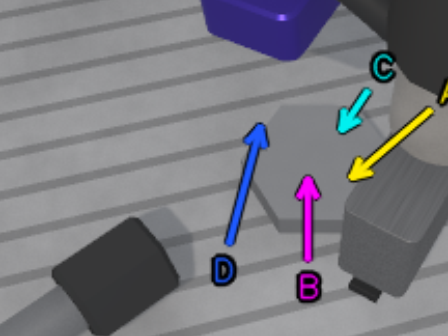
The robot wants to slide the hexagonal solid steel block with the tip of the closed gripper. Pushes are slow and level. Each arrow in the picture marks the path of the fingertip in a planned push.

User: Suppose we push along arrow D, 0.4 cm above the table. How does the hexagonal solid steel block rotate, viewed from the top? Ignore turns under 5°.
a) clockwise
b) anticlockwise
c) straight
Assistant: a
